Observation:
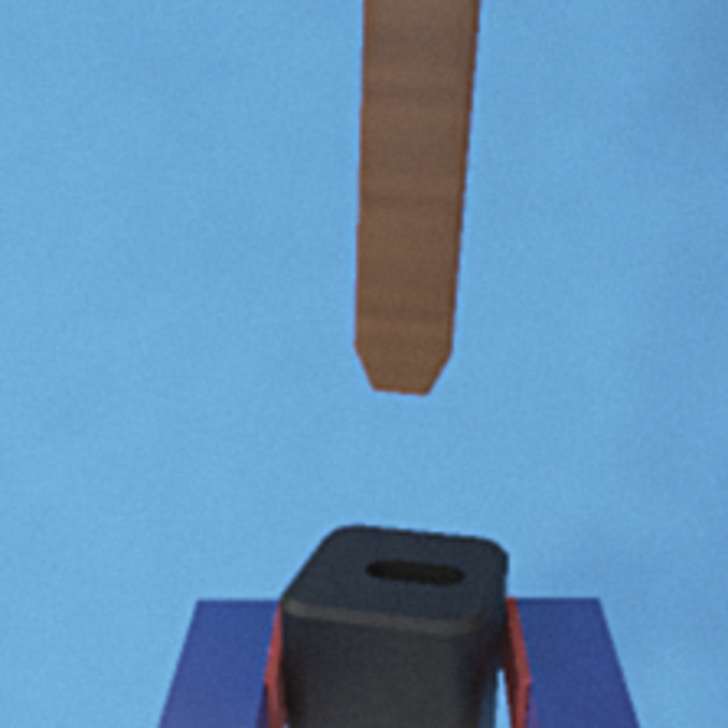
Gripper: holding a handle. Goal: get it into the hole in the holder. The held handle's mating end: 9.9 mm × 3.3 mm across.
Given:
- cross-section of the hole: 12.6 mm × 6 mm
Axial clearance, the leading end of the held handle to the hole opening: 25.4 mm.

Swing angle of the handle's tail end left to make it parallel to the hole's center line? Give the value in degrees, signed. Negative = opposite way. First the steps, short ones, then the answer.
Leading end at [400, 391]
20 mm back along its center line: [412, 166]
If it were straight, that would be at [404, 166]
The difference has a component of 8.3 px right
At about 11.16 px/mm, that's 8.3 / 11.16 = 0.7 mm
Its tail end leans asin(0.7 / 20) = 2° that way, so its leading end points left
Answer: 2

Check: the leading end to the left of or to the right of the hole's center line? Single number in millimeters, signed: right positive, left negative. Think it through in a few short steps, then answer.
Leading end at [400, 391], hole at [414, 572]
Gap along the axis ≈ 25.4 mm
Pushed straight in, it lands at [396, 615]
Its miss has a component of 17.4 px left
Scale that way ≈ 8.4 px/mm
Offset = 17.4 / 8.4 = 2.1 mm
Answer: -2.1

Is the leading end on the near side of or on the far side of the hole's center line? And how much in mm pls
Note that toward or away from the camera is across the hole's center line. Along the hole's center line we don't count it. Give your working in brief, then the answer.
Leading end at [400, 391], hole at [414, 572]
Gap along the axis ≈ 25.4 mm
Pushed straight in, it lands at [396, 615]
Its miss has a component of 43.3 px to the near side
Scale that way ≈ 3.77 px/mm
Offset = 43.3 / 3.77 = 11.5 mm
Answer: near side, 11.5 mm
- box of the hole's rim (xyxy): [365, 559, 465, 585]
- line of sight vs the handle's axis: 74°
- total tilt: 2°
